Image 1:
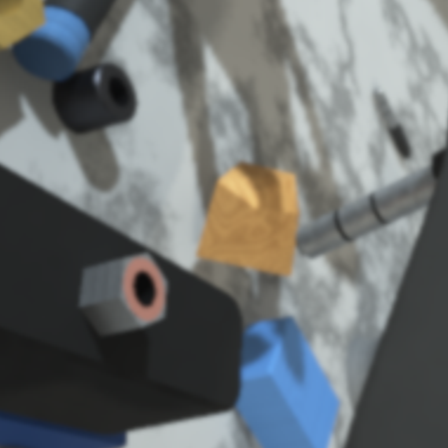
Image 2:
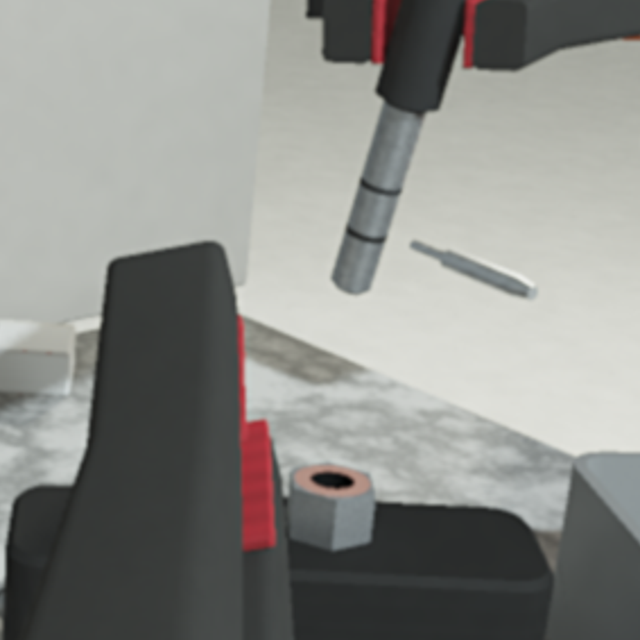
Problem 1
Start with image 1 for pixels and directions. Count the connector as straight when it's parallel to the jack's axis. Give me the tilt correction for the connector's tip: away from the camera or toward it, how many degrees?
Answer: Toward the camera, 5°
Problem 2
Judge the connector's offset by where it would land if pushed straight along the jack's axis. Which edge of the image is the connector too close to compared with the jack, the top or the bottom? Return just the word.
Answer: top
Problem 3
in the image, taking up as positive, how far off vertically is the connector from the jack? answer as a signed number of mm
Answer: +1 mm
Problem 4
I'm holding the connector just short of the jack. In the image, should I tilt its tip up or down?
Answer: Up
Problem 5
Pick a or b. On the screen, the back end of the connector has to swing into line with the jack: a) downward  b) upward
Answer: a
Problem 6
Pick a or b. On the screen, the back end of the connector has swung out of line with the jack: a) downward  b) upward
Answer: b
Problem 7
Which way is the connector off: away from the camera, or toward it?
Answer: away
